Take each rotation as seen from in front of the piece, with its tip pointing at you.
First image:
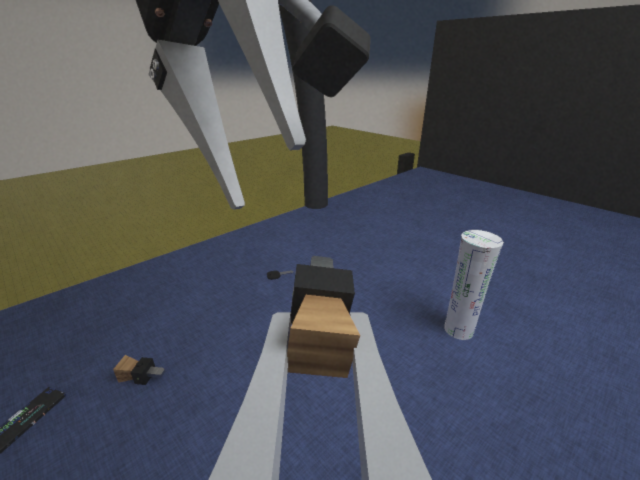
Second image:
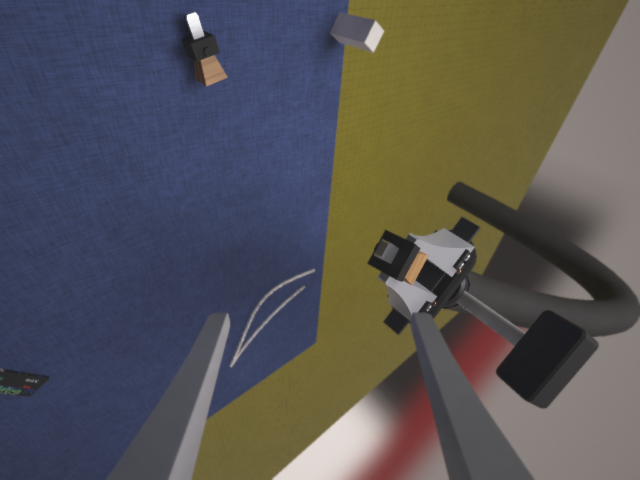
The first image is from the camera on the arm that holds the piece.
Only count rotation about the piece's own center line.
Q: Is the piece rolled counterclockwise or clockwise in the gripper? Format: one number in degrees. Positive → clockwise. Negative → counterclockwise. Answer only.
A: -8

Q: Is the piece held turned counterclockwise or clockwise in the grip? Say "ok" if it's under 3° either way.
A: Counterclockwise
